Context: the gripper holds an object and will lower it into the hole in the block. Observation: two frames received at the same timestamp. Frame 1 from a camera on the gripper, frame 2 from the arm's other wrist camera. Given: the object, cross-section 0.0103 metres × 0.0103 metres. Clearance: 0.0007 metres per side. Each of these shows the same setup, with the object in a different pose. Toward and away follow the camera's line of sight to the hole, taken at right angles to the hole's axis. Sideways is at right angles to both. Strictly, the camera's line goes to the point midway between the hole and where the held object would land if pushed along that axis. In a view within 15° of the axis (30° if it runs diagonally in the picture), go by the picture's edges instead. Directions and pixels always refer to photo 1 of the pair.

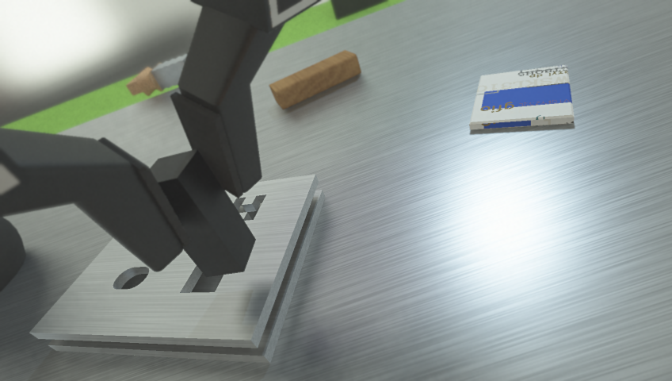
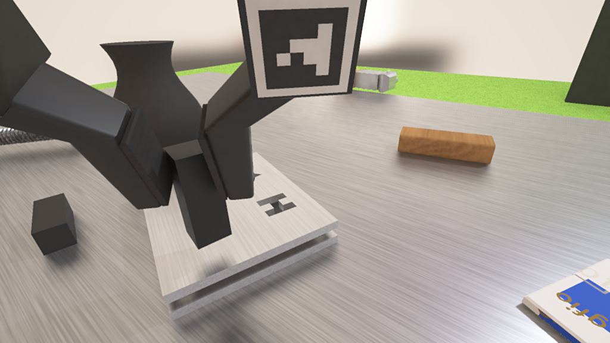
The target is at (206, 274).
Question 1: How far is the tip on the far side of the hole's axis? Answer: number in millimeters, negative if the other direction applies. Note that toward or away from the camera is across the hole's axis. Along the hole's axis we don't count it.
-12.4
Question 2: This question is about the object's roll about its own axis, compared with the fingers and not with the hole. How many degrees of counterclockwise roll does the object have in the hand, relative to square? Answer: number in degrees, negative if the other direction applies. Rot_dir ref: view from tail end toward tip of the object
31
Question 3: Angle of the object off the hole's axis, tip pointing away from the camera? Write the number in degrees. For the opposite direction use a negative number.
0
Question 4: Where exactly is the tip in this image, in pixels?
(231, 257)

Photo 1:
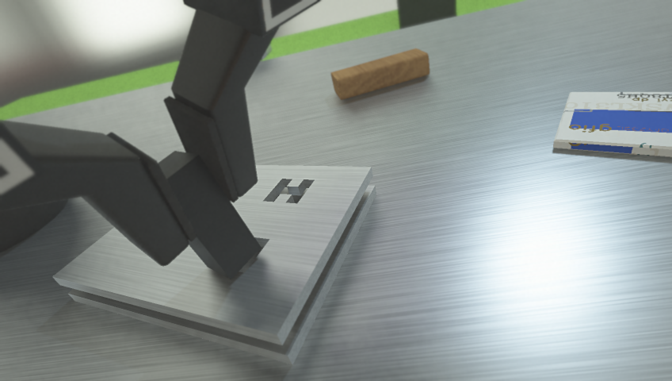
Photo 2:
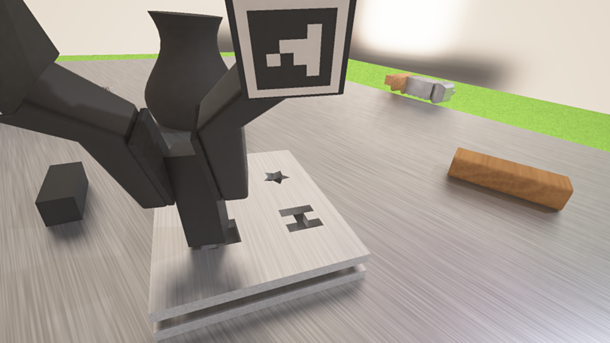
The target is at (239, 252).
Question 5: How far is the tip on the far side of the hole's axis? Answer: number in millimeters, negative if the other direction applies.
-2.3
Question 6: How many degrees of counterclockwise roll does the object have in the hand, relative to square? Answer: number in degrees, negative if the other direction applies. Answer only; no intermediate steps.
0
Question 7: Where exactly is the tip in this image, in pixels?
(234, 257)

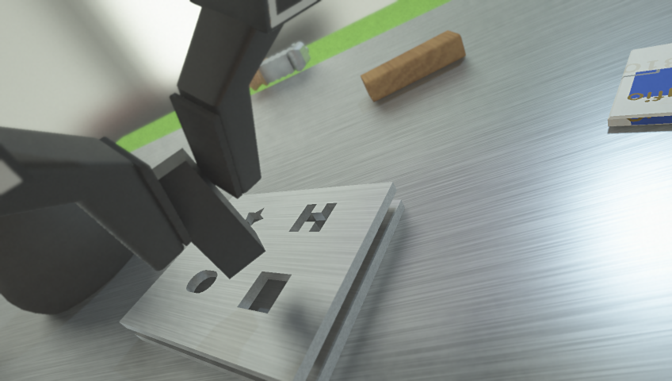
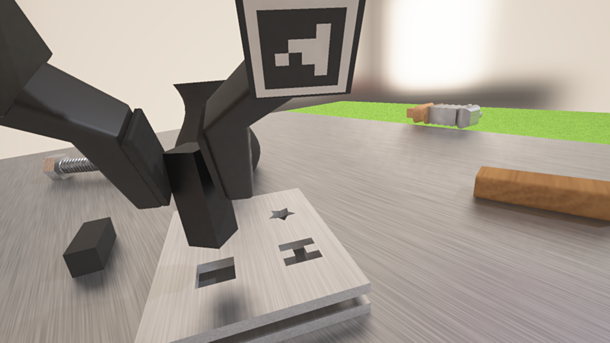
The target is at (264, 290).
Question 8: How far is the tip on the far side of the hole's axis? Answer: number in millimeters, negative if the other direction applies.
0.3
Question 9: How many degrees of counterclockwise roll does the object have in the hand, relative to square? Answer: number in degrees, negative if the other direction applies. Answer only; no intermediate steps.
-25
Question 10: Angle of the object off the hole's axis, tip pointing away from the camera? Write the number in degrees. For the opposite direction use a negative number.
1
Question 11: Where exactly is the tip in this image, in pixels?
(243, 254)

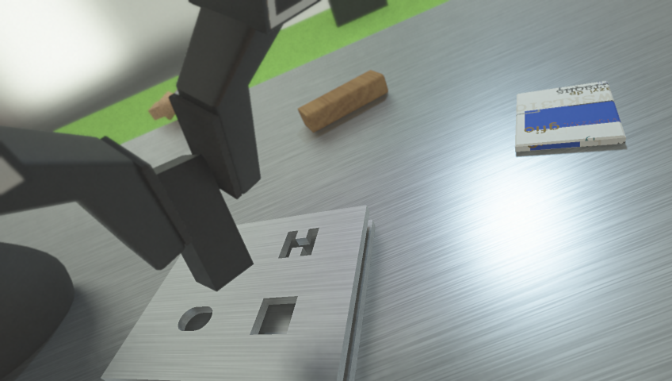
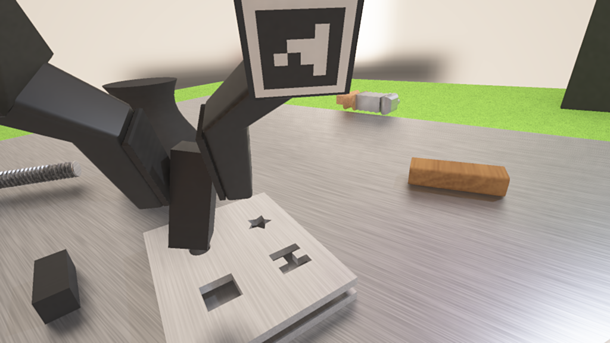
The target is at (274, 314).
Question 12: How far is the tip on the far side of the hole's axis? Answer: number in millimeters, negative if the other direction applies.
-3.1
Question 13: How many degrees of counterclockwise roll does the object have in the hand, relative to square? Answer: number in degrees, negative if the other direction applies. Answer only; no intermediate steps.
1
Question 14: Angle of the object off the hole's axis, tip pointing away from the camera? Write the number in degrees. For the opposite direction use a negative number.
-10
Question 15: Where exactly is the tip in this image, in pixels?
(224, 272)

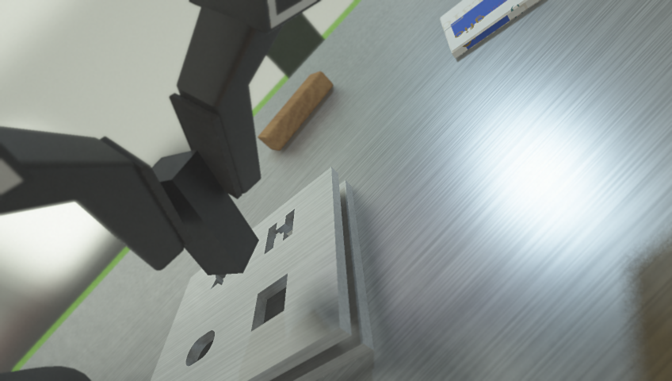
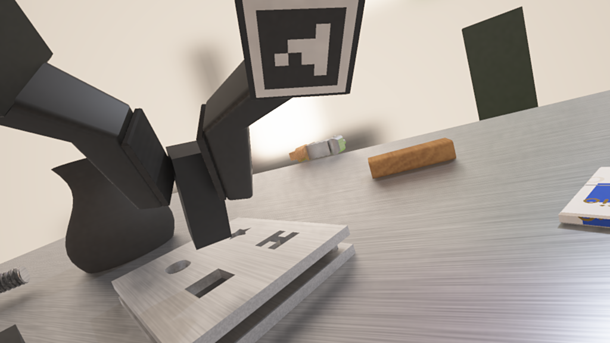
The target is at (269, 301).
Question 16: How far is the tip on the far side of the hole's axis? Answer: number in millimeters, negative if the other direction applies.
2.6
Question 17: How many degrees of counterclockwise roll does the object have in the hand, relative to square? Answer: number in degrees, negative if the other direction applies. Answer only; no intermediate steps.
25
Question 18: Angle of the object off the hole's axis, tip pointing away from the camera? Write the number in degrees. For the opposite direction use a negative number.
17
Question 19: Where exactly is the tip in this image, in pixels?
(234, 257)
